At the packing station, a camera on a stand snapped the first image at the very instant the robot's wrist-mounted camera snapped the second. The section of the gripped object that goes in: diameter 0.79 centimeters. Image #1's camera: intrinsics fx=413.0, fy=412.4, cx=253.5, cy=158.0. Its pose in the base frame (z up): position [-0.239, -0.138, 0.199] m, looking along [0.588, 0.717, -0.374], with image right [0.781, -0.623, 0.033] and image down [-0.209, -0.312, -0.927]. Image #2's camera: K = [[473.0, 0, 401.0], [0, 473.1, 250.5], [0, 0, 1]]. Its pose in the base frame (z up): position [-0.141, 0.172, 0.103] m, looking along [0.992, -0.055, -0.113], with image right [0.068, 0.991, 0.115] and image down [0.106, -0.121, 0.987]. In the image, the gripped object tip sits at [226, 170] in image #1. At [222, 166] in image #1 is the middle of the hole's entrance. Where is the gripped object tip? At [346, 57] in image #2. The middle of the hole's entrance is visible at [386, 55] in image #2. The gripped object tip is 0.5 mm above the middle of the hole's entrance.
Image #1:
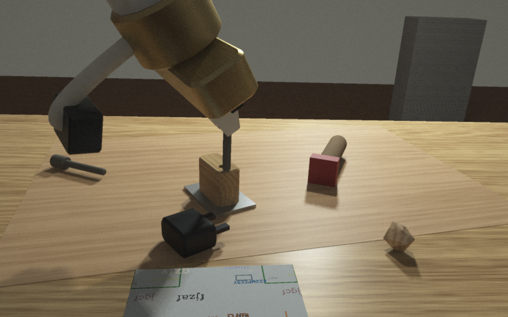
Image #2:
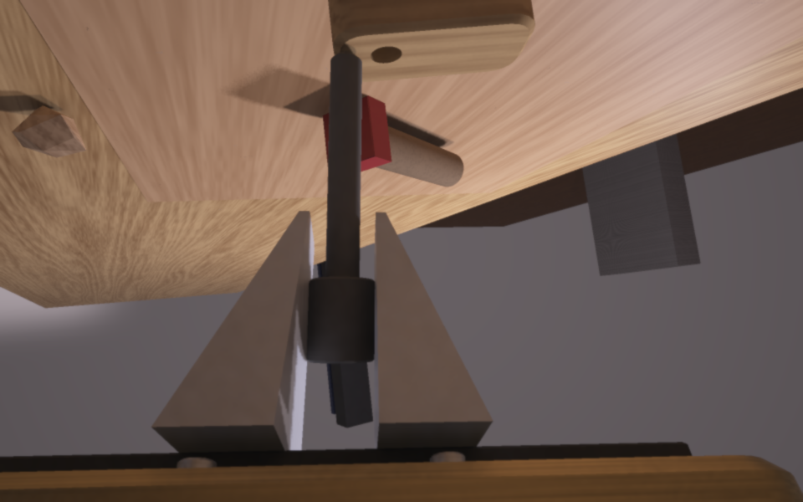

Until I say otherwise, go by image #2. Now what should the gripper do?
Swing the gripped object's rear end 6° right and 3° away from the camera, pivoting on its tip. Move the gripped object 10.0 mm right and 1.6 mm away from the camera. Then push it straight in.
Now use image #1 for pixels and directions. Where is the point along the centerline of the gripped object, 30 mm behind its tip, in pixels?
[227, 141]
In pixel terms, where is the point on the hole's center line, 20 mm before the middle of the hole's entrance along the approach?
[222, 147]
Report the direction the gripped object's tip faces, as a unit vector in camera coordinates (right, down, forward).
[-0.05, 0.87, 0.48]
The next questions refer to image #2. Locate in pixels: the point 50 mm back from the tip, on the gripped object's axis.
[342, 256]
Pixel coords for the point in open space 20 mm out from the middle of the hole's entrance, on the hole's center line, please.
[395, 130]
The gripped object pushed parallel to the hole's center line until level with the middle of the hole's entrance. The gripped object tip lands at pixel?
[346, 55]
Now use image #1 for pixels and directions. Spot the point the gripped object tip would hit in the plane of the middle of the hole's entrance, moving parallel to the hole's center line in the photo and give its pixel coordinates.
[226, 170]
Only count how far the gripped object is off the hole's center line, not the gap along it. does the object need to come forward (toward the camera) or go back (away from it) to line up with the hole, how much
back, 9.4 mm
